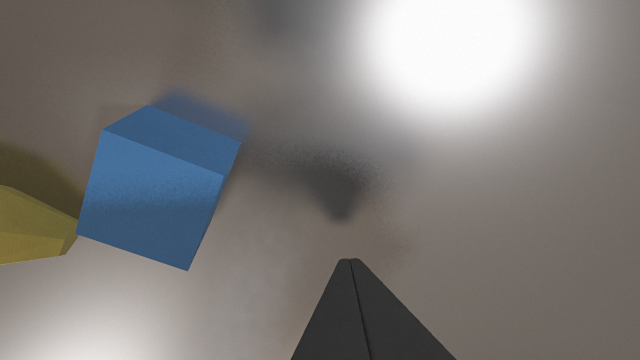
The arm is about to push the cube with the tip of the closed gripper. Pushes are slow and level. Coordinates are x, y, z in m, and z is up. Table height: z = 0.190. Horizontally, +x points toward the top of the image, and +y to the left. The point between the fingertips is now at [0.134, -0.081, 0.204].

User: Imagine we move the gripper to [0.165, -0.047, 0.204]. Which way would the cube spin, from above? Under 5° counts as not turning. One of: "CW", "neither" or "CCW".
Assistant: CCW

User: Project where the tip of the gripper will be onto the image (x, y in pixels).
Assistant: [219, 164]

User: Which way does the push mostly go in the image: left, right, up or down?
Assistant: left

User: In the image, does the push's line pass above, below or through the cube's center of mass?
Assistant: Above it

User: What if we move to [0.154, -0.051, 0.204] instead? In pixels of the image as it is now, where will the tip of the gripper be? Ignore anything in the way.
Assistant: [240, 202]

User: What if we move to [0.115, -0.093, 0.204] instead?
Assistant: [387, 316]
